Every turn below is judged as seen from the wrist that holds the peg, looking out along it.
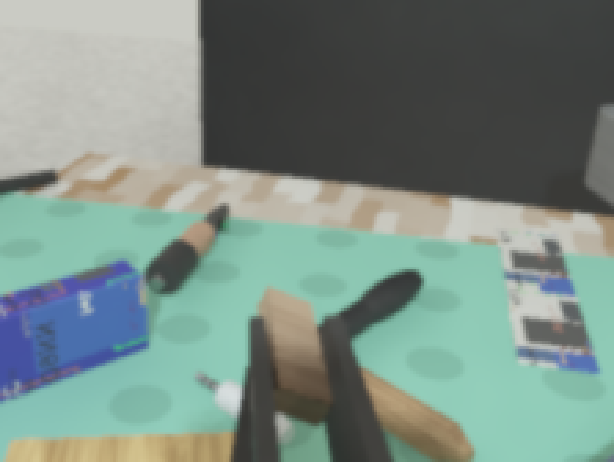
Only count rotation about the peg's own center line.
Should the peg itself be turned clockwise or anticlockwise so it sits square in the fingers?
Anticlockwise

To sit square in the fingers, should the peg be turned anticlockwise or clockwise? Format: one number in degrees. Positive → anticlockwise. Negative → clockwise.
23.8
